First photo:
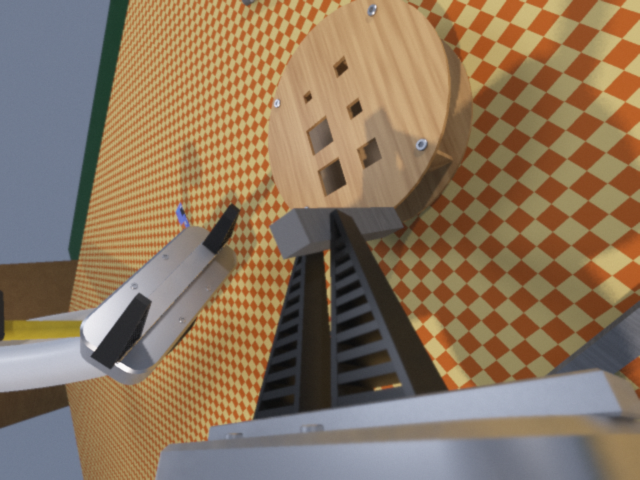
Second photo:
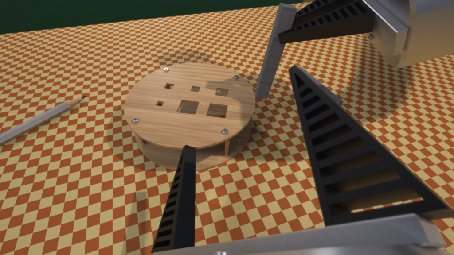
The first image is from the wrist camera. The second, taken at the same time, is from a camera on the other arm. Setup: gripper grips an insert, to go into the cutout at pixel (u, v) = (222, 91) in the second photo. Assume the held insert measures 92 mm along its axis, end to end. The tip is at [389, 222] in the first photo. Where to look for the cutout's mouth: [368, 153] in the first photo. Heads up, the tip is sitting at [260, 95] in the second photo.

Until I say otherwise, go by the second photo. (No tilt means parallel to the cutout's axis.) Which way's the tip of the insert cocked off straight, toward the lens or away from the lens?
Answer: Toward
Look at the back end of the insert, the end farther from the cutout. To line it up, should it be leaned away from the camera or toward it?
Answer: Toward it
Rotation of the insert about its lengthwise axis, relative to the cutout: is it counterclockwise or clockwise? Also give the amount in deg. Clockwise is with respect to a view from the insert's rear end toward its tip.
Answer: Counterclockwise, 7°
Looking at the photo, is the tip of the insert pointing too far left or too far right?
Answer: It's pointing too far left.
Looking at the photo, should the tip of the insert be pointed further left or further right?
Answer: It should be pointed further right.
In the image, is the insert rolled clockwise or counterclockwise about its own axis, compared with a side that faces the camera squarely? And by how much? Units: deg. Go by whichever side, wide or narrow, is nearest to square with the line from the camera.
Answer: Unclear from this view: somewhere between 9° clockwise and 24° counterclockwise. A closer look or another angle would help.
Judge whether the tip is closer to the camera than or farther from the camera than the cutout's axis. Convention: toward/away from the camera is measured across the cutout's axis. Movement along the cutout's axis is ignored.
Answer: Closer
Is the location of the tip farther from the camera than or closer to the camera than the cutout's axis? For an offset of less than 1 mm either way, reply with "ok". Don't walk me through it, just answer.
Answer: Closer
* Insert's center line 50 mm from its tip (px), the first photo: [347, 227]
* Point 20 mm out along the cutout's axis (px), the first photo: [349, 147]
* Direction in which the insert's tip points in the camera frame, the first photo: [0.55, -0.09, 0.83]
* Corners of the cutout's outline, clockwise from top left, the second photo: [217, 87], [229, 88], [227, 96], [214, 95]
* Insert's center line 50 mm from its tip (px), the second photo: [273, 53]
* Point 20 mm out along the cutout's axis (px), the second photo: [222, 77]
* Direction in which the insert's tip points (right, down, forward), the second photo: [-0.15, 0.73, 0.66]
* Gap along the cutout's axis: 1.6 mm
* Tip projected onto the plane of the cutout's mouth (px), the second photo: [260, 96]
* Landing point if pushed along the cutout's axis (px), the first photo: [390, 222]
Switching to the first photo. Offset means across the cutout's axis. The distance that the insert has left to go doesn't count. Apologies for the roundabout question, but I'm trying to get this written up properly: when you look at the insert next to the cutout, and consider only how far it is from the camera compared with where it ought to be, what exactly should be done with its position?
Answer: Move it farther from the camera
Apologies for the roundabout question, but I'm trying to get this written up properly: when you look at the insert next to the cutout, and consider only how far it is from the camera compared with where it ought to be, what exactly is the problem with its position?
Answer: It's too close to the camera
